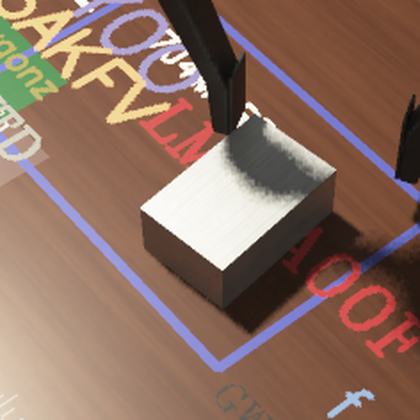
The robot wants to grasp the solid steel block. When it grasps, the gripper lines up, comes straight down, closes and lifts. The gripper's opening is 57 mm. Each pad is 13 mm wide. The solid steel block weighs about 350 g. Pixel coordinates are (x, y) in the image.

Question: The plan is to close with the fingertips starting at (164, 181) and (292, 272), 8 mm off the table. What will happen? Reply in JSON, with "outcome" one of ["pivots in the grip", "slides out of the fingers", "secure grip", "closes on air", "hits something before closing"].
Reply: {"outcome": "secure grip"}
